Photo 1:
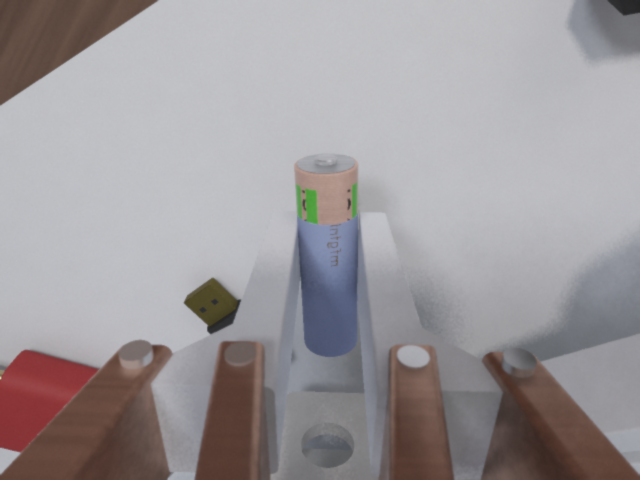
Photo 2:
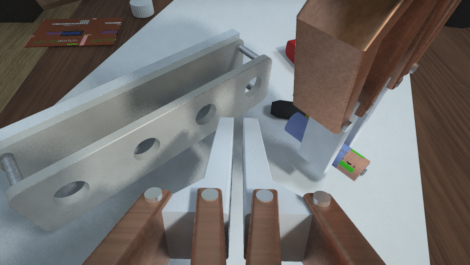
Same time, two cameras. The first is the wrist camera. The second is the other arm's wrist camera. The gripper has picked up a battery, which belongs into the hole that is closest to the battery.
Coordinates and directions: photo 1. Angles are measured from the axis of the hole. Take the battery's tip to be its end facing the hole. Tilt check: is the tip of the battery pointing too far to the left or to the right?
right
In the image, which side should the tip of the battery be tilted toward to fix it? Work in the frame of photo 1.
Left
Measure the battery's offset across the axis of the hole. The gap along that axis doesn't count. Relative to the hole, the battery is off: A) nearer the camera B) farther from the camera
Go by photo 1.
B
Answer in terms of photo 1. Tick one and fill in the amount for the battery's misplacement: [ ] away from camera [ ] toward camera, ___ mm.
Away from camera, 5 mm
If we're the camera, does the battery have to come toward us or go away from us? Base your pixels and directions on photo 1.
toward us
